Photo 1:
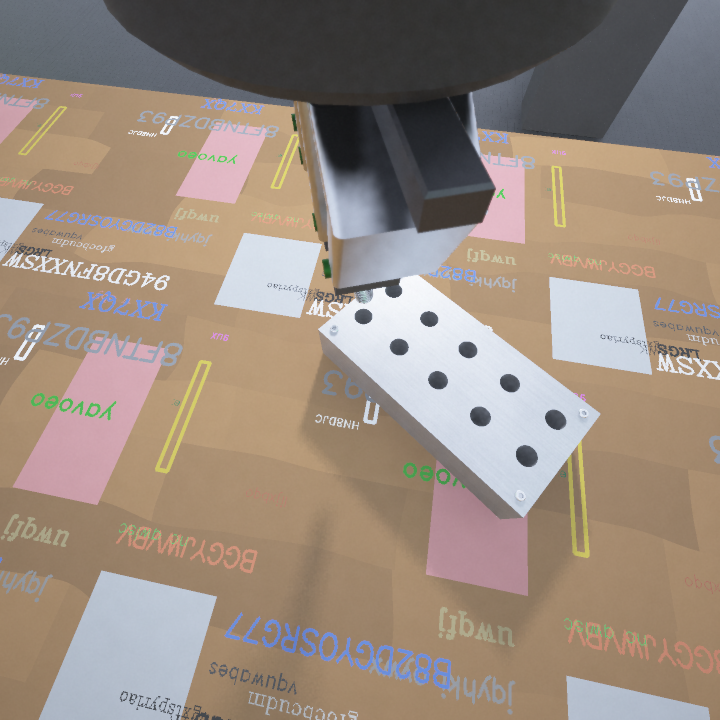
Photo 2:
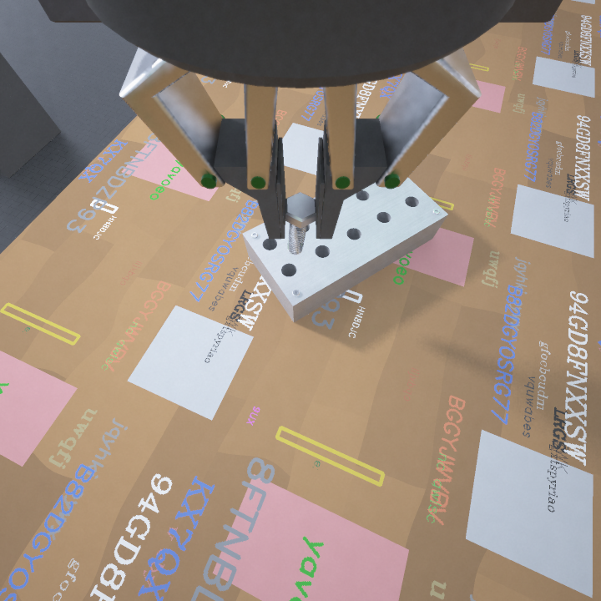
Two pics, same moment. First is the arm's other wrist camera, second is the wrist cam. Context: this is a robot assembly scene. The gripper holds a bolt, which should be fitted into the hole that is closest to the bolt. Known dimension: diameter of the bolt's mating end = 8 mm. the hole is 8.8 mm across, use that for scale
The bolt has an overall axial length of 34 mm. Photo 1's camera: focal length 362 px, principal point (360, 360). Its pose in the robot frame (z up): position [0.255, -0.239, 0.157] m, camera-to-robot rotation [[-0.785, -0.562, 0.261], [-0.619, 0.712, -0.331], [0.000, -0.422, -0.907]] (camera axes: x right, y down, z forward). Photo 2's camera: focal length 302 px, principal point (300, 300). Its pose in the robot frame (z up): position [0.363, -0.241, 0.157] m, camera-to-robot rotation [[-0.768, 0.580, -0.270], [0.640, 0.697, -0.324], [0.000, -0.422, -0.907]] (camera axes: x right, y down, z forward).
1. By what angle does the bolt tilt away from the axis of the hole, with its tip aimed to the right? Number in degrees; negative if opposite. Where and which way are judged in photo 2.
-5
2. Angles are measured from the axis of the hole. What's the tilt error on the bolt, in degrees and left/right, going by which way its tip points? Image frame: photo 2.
5° left
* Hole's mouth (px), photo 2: (288, 270)
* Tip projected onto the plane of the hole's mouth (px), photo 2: (295, 271)
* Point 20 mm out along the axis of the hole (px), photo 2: (287, 249)
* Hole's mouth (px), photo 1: (363, 316)
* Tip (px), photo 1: (364, 295)
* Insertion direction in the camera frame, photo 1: [0.00, 0.42, 0.91]
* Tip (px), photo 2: (295, 248)
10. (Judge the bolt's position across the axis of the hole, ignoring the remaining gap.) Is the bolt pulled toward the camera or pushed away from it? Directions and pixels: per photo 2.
pulled
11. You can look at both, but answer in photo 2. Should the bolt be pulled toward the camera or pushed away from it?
pushed
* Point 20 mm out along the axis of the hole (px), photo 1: (363, 291)
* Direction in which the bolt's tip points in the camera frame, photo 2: [-0.09, 0.33, 0.94]
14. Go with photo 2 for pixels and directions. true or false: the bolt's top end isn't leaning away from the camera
true
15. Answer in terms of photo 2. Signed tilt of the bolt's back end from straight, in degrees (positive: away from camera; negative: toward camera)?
-6°
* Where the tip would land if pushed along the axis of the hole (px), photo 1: (363, 323)
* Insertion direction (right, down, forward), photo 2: [0.00, 0.42, 0.91]
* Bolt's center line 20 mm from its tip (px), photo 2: (298, 225)
